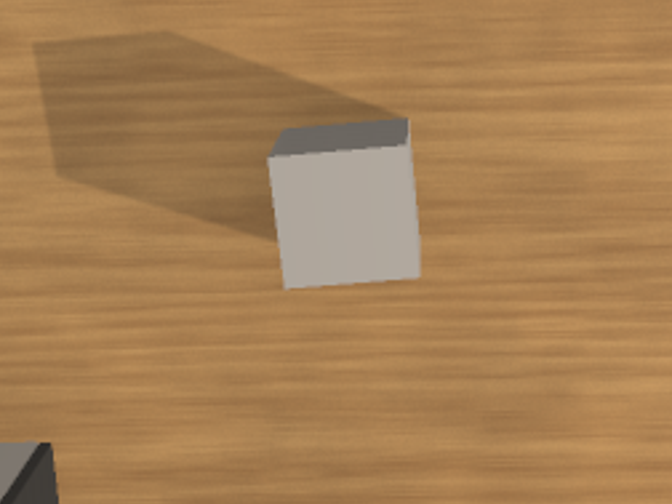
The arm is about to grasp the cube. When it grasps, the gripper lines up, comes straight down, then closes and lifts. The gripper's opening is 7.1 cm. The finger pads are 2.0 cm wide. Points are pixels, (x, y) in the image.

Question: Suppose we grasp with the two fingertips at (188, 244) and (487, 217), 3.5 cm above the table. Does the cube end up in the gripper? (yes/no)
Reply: no
